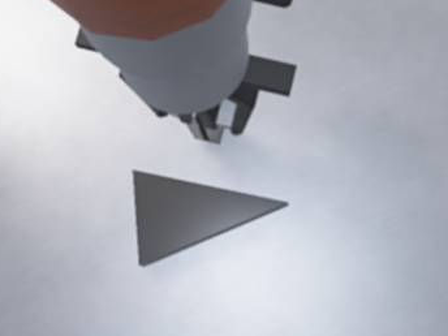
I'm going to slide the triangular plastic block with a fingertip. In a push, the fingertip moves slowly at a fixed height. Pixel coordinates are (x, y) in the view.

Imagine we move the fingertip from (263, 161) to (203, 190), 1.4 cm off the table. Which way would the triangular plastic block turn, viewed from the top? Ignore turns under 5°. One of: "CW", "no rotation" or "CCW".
no rotation
